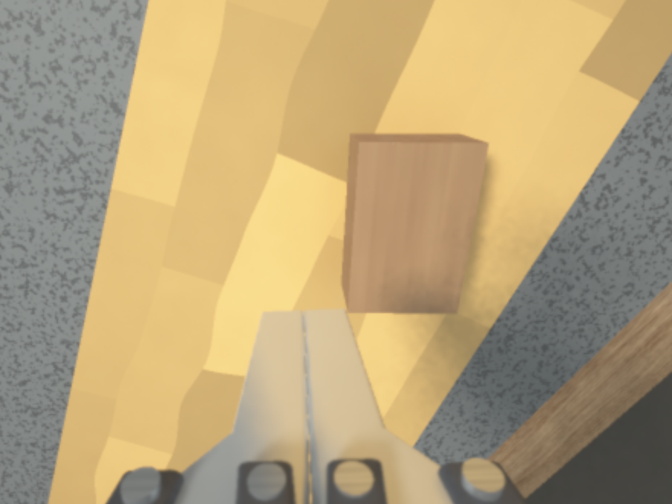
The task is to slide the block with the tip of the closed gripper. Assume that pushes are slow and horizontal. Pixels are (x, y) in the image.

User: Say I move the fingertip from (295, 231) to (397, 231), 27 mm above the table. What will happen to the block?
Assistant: It slides along with almost no turn.
